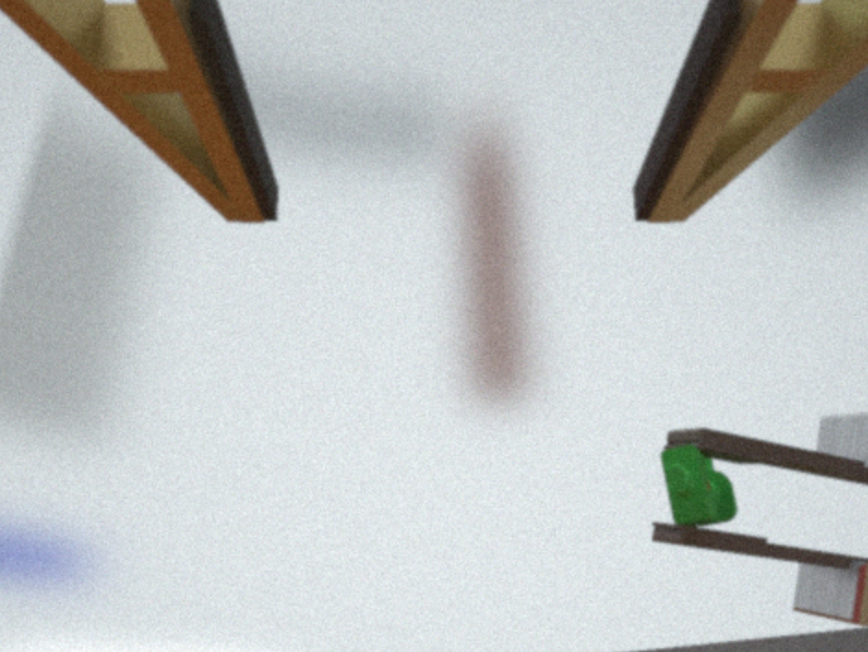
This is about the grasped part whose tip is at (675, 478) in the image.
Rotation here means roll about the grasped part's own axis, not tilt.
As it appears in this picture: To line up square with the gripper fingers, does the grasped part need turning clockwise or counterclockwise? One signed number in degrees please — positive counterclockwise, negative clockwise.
-19
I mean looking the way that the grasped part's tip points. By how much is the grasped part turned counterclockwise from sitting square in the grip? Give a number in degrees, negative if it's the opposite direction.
-19
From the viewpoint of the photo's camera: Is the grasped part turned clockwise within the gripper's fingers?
No
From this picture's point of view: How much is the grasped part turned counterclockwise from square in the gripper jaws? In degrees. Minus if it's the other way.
19
